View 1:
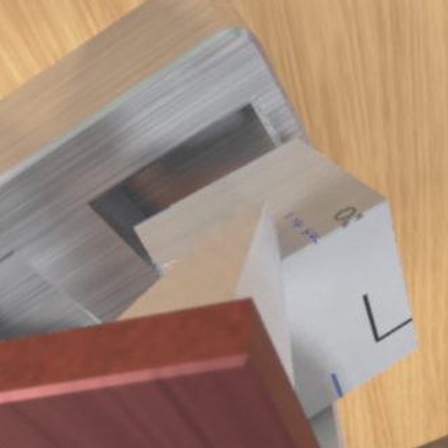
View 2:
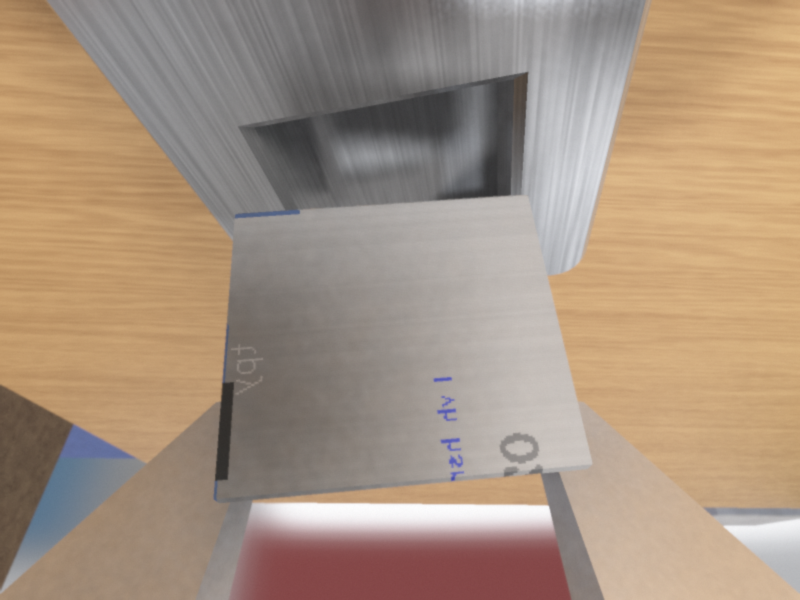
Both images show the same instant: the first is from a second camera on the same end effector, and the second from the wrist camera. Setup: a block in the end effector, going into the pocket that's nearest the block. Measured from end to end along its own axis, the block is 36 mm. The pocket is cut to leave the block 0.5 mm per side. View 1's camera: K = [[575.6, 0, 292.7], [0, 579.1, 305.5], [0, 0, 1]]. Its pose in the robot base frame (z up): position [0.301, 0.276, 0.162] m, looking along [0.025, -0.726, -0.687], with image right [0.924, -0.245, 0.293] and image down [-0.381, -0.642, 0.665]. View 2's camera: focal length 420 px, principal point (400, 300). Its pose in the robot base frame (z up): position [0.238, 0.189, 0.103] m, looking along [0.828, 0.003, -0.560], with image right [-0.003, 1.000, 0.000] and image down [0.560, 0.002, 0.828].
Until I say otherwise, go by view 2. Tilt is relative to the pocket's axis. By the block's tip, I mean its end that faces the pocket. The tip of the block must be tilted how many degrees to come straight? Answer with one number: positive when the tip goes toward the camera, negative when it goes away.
-12°
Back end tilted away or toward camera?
away
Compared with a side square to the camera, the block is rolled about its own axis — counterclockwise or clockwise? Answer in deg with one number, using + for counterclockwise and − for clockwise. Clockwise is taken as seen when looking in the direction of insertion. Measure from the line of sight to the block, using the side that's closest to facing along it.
-1
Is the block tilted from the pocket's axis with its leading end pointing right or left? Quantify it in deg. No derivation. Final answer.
left, 5°
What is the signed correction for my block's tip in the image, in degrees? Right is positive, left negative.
5°
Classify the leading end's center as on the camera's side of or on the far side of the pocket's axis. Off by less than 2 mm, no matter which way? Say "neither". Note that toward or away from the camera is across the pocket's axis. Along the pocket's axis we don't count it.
far side
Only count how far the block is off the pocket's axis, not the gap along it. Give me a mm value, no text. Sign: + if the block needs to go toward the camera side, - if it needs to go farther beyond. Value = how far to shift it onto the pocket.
3.1
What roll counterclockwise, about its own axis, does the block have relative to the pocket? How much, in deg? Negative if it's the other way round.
-11
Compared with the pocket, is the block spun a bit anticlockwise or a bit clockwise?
clockwise
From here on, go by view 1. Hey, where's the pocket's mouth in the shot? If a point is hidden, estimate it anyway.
(220, 217)
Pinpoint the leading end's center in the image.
(247, 251)
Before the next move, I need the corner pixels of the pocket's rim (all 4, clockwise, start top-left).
(97, 204), (252, 105), (324, 229), (196, 306)
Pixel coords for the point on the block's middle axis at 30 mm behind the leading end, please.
(306, 318)
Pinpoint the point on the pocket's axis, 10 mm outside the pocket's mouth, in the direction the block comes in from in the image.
(229, 241)
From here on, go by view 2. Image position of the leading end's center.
(386, 267)
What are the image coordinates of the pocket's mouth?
(402, 208)
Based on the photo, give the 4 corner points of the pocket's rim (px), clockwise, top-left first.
(252, 133), (515, 85), (509, 262), (334, 283)
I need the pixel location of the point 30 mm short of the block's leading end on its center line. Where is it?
(400, 438)
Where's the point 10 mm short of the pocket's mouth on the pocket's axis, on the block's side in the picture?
(402, 247)
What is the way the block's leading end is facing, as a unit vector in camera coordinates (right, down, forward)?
[-0.08, -0.92, 0.38]
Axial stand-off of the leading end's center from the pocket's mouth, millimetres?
12.2 mm
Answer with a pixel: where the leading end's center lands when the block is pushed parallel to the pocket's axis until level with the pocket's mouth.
(387, 220)
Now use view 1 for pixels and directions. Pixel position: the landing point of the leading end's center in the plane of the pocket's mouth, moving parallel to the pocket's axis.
(236, 222)
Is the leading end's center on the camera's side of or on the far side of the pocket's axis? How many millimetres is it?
far side, 2.9 mm
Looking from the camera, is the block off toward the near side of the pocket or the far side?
Far side
